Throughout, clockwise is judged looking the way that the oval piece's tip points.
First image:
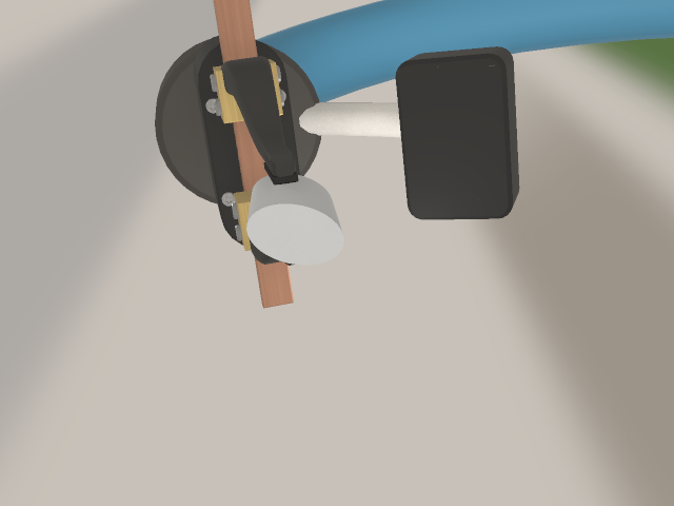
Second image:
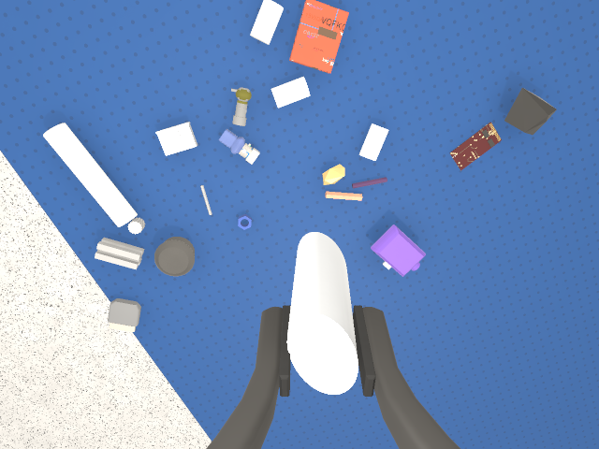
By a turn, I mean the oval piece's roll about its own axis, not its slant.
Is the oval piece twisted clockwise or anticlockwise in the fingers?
Anticlockwise
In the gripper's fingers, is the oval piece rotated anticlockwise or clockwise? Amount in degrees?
Anticlockwise, 20°
